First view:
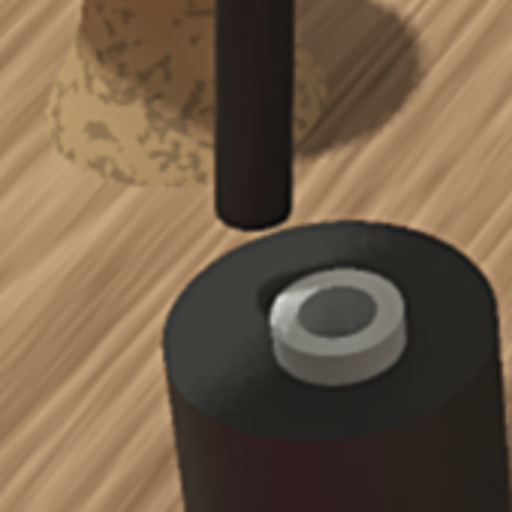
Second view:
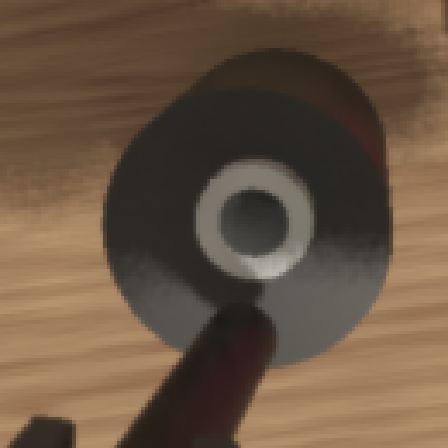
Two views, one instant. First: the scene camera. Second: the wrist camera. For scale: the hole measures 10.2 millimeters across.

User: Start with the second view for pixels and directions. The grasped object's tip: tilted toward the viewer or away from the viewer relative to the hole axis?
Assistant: away

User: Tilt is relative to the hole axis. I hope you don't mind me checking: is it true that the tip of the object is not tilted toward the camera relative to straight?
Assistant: Yes

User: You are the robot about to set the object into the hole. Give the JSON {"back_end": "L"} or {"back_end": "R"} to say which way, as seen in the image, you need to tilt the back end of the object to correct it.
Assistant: {"back_end": "R"}

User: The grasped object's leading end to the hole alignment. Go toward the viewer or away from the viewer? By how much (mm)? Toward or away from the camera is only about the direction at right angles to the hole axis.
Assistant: toward, 12.4 mm

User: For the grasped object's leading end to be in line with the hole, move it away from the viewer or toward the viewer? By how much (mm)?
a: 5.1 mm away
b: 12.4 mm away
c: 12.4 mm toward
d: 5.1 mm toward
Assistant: c
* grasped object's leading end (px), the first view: (253, 208)
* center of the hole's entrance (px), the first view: (337, 311)
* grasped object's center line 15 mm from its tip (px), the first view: (254, 112)
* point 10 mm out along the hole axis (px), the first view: (331, 250)
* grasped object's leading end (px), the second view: (241, 337)
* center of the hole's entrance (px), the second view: (253, 223)
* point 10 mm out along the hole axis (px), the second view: (245, 243)
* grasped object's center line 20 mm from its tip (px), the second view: (209, 391)
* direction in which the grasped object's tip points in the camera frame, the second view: [0.16, -0.12, 0.98]
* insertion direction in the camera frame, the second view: [0.09, -0.19, 0.98]
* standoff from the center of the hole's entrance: 10.9 mm
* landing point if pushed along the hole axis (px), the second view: (250, 309)
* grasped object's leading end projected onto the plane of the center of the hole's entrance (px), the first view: (261, 274)
